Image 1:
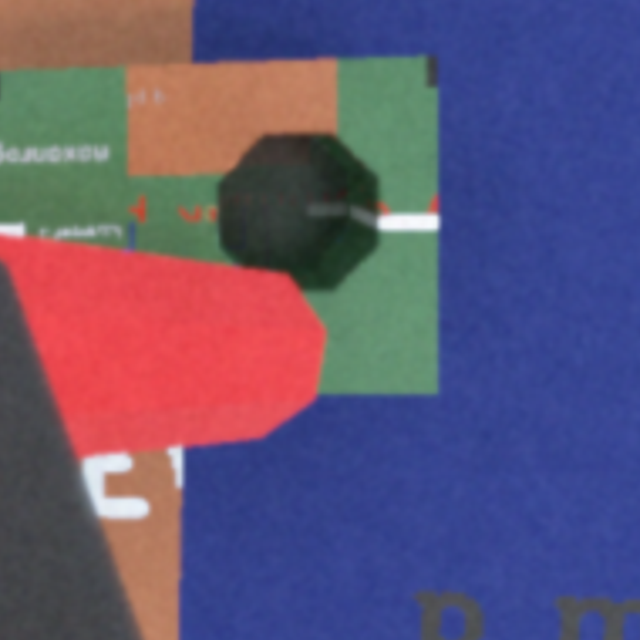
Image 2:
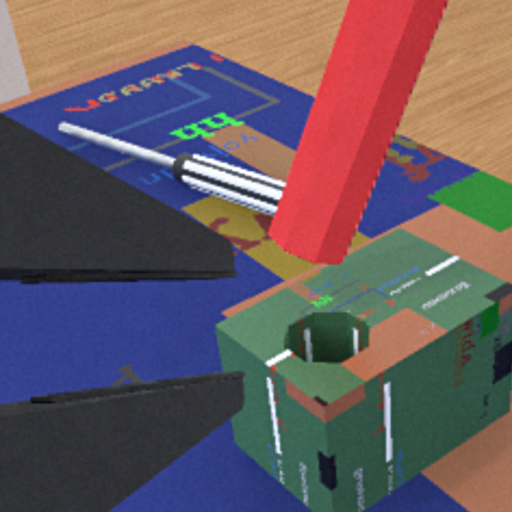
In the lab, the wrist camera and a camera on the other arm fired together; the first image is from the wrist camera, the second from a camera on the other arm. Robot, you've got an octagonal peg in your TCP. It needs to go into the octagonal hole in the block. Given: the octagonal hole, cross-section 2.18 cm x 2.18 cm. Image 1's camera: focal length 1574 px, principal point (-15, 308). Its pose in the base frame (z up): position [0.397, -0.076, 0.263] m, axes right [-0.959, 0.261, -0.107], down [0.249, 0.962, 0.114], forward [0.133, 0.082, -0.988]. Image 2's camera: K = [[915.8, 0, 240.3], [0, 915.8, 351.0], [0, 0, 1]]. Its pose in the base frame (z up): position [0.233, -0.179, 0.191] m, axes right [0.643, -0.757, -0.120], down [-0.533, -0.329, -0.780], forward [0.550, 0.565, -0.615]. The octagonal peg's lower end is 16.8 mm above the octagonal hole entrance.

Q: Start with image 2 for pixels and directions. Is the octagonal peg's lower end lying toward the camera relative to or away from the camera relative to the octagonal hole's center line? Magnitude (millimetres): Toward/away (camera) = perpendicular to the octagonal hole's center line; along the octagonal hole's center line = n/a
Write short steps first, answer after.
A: Leading end at (307, 245), octagonal hole at (327, 335)
Gap along the axis ≈ 16.8 mm
Pushed straight in, it lands at (312, 296)
Its miss has a component of 40.1 px away from the camera
Scale that way ≈ 2.2 px/mm
Offset = 40.1 / 2.2 = 18.2 mm
=> away, 18.2 mm
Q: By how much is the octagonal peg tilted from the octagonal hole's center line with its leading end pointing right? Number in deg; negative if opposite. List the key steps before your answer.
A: Leading end at (307, 245)
50 mm back along its center line: (376, 61)
If it were straight, that would be at (291, 62)
The difference has a component of 86.1 px right
At about 4.27 px/mm, that's 86.1 / 4.27 = 20.2 mm
Its tail end leans asin(20.2 / 50) = 24° that way, so its leading end points left
=> -24
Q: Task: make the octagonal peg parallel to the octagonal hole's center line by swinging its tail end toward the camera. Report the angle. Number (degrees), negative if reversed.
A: 8
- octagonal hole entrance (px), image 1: (298, 213)
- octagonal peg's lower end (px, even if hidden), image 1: (243, 350)
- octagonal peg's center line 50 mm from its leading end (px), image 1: (66, 347)
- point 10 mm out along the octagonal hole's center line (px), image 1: (305, 217)
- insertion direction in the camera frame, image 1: [0.11, -0.11, 0.99]
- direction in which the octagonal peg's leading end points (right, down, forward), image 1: [0.50, 0.03, 0.87]
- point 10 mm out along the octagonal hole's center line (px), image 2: (324, 304)
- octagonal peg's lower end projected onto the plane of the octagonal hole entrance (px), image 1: (237, 333)
